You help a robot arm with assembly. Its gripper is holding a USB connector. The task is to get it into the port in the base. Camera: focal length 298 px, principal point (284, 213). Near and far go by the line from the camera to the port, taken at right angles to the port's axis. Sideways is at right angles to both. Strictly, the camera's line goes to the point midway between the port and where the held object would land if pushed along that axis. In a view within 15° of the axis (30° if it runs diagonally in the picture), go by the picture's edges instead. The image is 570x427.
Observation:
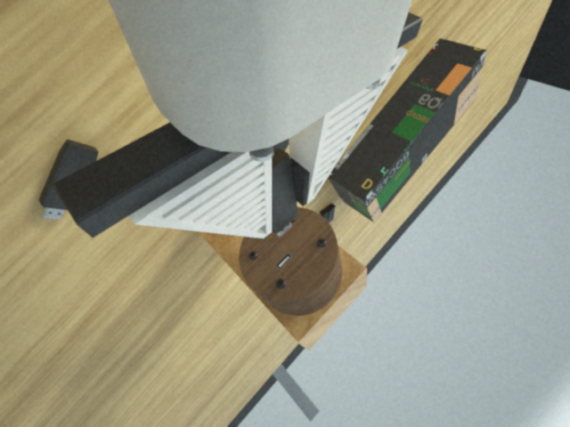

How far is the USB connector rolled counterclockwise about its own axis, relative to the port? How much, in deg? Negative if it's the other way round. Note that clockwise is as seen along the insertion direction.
4
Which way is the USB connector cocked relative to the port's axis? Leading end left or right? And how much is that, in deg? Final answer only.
9° left
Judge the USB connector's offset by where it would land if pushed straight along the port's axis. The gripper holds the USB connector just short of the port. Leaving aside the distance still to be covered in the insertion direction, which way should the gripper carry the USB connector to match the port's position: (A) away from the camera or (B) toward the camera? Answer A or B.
B
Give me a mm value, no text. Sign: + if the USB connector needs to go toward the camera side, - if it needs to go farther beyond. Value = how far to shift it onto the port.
2.6
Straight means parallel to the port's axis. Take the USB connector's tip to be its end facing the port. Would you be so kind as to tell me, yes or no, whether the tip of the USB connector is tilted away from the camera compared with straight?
No
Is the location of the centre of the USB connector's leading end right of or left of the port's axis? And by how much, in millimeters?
7.1 mm right
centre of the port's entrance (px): (283, 260)
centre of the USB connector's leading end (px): (284, 230)
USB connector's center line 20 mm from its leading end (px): (278, 200)
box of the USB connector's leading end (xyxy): [276, 223, 291, 236]
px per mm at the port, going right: 2.0
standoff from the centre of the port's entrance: 21.1 mm
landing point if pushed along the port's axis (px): (294, 249)
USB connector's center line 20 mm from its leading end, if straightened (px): (272, 206)
